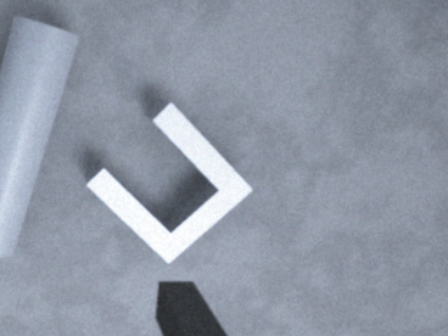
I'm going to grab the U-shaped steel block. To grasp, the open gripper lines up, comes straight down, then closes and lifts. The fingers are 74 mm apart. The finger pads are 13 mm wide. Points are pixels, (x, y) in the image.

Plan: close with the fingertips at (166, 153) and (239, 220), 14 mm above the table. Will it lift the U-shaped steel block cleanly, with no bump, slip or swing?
Yes.
